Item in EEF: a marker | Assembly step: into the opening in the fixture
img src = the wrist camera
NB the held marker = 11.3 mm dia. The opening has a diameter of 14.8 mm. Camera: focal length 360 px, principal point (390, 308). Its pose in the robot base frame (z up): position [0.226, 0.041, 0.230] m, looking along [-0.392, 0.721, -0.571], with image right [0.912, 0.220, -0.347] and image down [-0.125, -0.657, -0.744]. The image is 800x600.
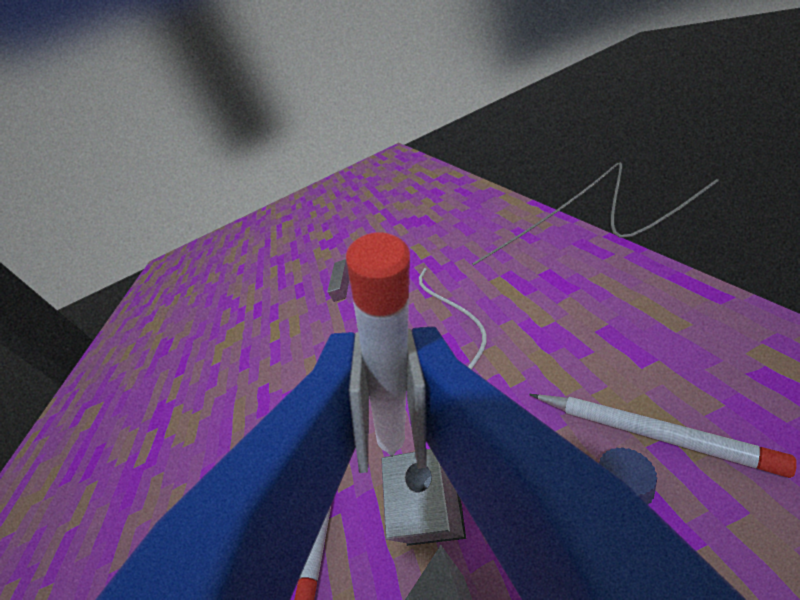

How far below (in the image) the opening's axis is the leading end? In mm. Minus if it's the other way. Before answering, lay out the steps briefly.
Leading end at (391, 455), opening at (417, 477)
Gap along the axis ≈ 43.5 mm
Pushed straight in, it lands at (418, 474)
Its miss has a component of 2.3 px toward the top of the picture
Scale that way ≈ 1.98 px/mm
Offset = 2.3 / 1.98 = 1.2 mm
Answer: -1.2
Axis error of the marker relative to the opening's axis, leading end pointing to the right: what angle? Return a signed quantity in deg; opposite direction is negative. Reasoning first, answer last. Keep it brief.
Leading end at (391, 455)
50 mm back along its center line: (389, 414)
If it were straight, that would be at (343, 421)
The difference has a component of 42.8 px to the right
At about 2.68 px/mm, that's 42.8 / 2.68 = 16.0 mm
Its back end leans asin(16.0 / 50) = 19° that way, so its leading end points to the left
Answer: -19
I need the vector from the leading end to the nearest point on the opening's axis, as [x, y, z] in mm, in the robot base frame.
[-0.4, -1.2, -0.3]
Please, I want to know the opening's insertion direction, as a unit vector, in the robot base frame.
[-0.06, 0.26, -0.96]
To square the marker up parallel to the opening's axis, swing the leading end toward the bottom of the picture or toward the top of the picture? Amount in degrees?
up, 1°
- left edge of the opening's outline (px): (404, 477)
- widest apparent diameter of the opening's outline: 30 px
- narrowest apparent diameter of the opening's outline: 26 px
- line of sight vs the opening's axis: 19°
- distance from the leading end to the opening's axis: 1.3 mm
